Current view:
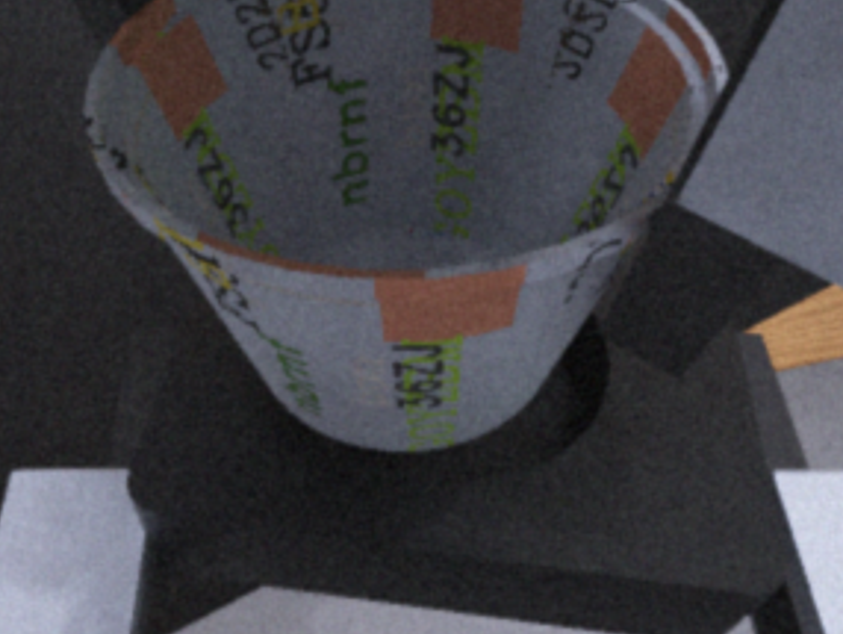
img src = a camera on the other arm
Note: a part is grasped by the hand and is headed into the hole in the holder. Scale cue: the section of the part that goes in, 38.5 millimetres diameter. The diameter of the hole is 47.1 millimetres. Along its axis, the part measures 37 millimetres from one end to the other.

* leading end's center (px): (404, 327)
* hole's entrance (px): (441, 338)
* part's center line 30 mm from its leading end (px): (401, 122)
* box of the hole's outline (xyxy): [274, 229, 609, 481]
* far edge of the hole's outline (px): (455, 231)
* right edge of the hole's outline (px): (609, 362)
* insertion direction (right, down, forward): [-0.05, 0.61, 0.79]
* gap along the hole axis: 0.65 cm
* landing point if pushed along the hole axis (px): (400, 360)
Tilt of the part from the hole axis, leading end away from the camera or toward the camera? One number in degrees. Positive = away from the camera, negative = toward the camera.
1
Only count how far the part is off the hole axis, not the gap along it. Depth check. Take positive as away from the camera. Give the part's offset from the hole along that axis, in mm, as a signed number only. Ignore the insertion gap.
-5.1
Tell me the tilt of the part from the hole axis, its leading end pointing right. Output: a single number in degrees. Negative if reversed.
5
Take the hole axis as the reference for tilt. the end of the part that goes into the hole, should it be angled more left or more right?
left
